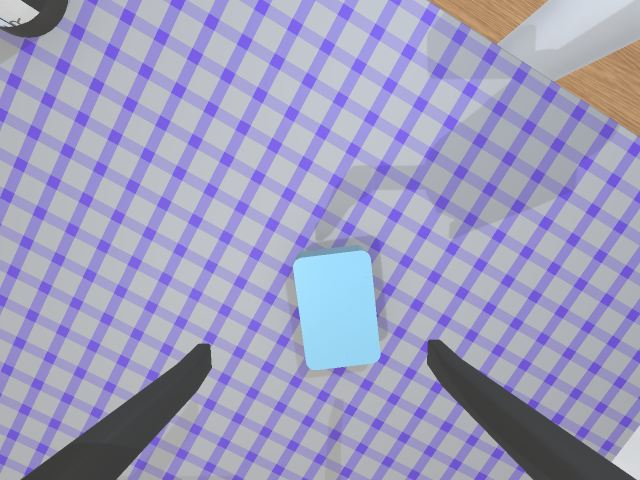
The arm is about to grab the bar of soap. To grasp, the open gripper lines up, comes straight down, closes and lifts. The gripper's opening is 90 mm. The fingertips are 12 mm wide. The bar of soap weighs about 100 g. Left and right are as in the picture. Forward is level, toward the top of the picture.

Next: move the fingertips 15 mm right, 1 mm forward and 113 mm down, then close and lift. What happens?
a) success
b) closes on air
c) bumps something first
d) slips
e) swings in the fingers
a
